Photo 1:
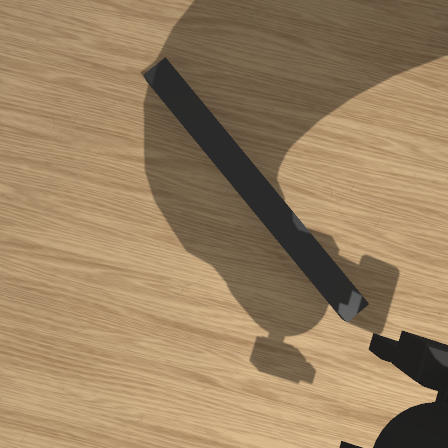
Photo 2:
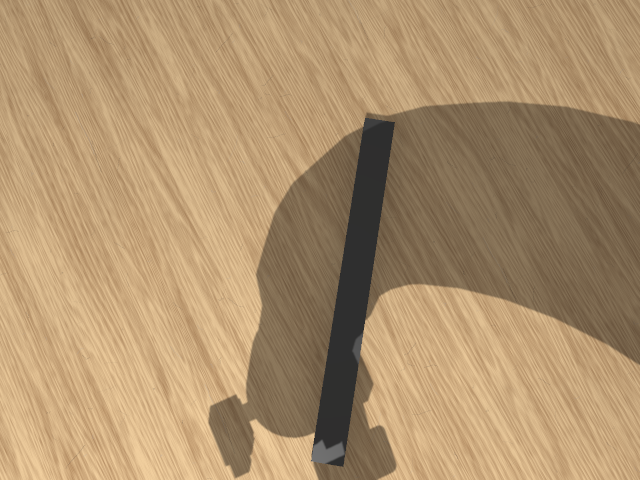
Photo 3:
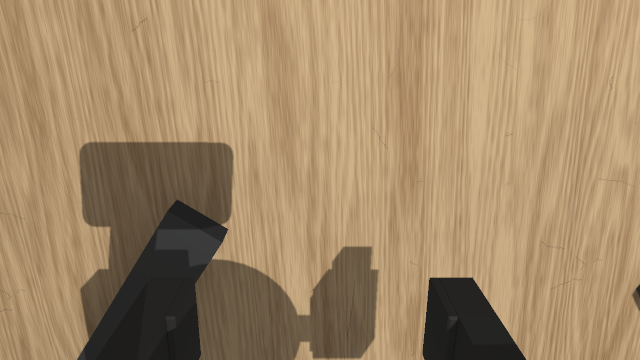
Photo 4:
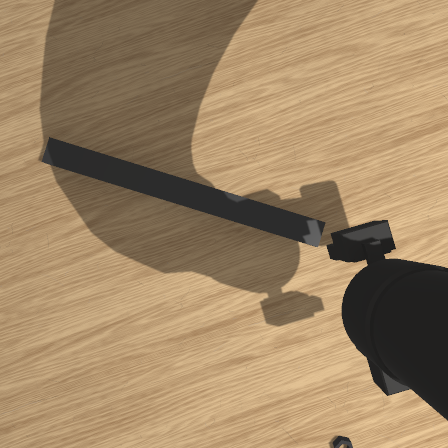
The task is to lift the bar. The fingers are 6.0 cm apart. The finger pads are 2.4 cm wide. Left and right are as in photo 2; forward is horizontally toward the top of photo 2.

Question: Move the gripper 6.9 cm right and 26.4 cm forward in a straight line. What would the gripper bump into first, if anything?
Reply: Nothing
